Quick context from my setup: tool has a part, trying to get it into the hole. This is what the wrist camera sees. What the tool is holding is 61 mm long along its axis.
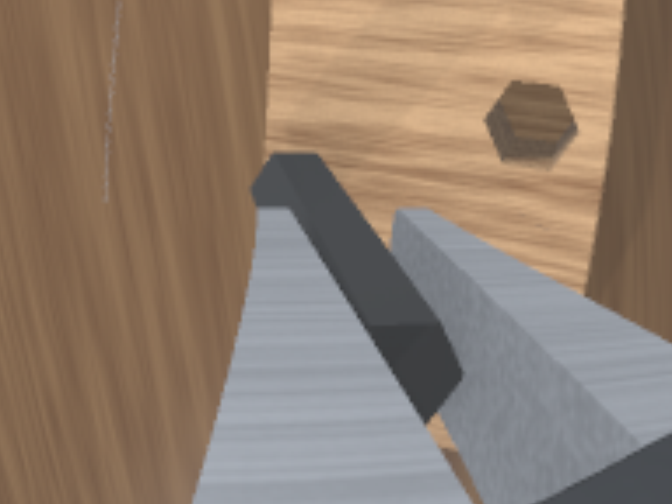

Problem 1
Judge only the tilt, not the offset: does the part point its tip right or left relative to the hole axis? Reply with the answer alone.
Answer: Left
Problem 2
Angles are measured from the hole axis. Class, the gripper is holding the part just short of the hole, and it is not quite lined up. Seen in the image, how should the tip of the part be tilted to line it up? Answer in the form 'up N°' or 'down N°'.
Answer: down 2.0°
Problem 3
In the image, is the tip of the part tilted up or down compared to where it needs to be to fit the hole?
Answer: up
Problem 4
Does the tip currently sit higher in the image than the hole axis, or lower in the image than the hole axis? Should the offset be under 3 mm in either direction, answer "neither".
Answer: Lower
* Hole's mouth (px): x=531, y=125
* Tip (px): x=292, y=189
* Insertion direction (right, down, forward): [0.48, -0.19, 0.86]
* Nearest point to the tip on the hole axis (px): x=529, y=131
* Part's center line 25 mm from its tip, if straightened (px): x=230, y=233
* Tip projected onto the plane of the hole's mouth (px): x=302, y=182
